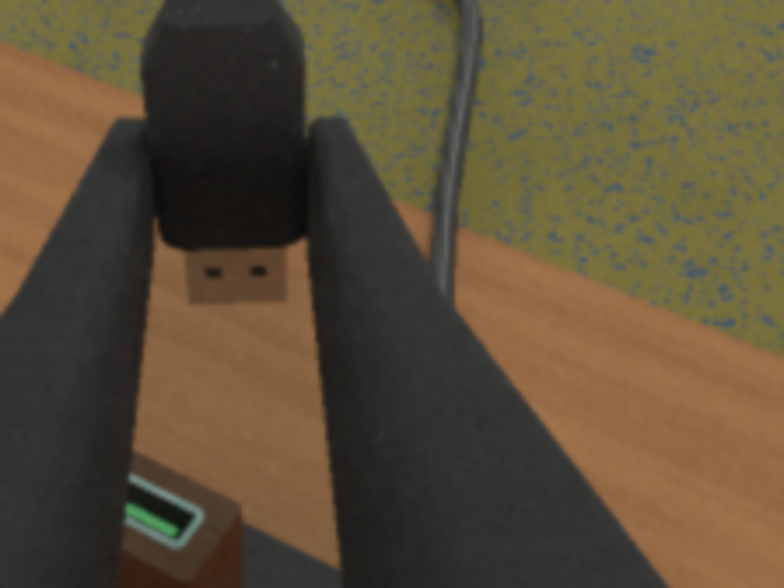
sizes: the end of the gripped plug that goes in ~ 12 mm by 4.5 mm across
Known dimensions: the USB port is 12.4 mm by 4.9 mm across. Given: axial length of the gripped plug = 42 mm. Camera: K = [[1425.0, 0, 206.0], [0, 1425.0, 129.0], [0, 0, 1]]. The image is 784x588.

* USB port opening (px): [147, 508]
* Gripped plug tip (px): [238, 291]
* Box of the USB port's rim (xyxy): [97, 475, 197, 542]
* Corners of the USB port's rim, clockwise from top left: [119, 475], [197, 515], [177, 542], [97, 501]

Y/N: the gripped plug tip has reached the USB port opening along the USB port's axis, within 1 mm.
No
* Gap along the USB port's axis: 30.4 mm
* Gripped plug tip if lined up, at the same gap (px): [133, 346]
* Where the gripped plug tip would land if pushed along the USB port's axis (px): [241, 452]

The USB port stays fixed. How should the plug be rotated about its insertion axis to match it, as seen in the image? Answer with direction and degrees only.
clockwise 31 degrees

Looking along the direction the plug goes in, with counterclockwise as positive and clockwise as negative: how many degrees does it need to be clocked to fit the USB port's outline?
-31°

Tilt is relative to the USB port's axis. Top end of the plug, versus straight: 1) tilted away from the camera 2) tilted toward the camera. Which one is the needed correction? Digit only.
1

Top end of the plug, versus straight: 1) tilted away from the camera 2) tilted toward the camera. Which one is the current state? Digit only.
2

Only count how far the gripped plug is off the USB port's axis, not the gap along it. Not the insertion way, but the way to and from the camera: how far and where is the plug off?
8.0 mm too far from the camera

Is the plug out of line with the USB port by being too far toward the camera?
No

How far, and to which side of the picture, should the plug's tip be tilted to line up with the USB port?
2° to the left
